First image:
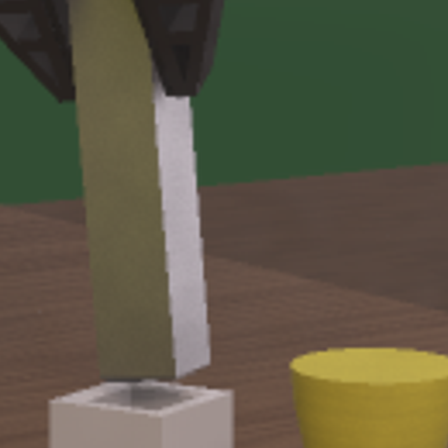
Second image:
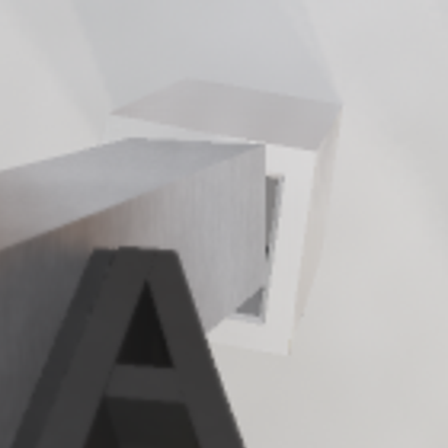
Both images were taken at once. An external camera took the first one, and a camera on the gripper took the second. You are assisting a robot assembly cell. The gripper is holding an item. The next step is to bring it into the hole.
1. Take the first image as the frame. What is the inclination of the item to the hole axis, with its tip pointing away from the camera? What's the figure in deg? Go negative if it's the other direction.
-4
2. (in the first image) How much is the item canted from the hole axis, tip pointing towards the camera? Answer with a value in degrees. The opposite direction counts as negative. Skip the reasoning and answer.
4
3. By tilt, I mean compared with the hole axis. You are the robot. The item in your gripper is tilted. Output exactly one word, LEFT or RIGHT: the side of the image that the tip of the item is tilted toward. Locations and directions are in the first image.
RIGHT
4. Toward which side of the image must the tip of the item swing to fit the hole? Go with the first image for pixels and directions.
Left
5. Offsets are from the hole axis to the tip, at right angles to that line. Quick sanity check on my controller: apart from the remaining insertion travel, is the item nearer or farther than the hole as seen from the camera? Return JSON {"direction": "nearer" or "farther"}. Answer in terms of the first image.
{"direction": "farther"}
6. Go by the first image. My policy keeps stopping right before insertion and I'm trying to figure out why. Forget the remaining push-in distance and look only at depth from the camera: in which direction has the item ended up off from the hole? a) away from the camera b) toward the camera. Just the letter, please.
a
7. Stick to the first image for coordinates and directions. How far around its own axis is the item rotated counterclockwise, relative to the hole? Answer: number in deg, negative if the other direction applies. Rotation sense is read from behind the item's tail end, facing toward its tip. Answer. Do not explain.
9
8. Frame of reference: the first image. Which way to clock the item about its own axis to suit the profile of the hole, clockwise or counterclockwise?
clockwise
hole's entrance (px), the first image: (142, 396)
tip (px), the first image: (156, 375)
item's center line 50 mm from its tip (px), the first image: (136, 135)
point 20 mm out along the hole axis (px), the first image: (142, 301)
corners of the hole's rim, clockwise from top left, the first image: (79, 399), (130, 383), (204, 393), (155, 409)
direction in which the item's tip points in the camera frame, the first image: [0.06, 0.99, 0.14]
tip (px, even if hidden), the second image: (199, 209)
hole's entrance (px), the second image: (196, 236)
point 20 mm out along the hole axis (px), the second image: (168, 270)
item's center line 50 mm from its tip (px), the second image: (53, 282)
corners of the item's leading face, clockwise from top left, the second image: (141, 145), (258, 151), (259, 272), (142, 264)
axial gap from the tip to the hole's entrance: 3.6 mm
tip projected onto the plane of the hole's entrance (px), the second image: (204, 204)
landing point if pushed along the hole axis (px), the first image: (156, 392)
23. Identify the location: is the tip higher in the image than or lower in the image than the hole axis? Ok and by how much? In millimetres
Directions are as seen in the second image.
higher, 4.2 mm
